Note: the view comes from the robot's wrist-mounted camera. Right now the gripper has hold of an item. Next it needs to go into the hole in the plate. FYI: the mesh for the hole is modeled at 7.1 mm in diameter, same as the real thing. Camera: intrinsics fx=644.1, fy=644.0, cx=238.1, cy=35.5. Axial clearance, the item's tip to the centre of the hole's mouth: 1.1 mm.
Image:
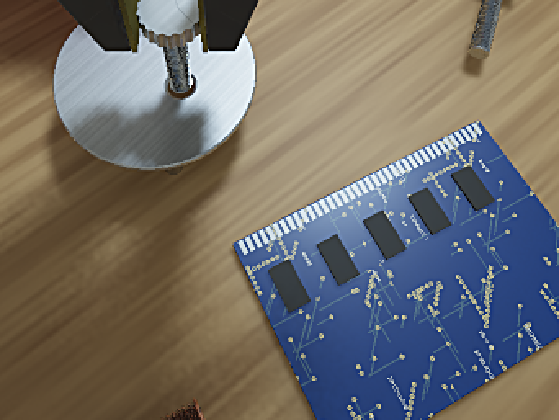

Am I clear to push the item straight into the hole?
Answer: Yes. It's lined up and straight, so push it straight in.
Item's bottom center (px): (180, 83)
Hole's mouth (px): (180, 84)
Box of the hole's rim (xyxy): [167, 72, 194, 96]
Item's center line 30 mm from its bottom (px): (171, 19)
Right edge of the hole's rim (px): (194, 82)
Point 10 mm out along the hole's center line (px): (177, 66)
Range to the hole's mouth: 17.0 cm
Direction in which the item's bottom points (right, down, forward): [-0.01, 0.54, 0.84]
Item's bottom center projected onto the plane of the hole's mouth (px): (180, 85)
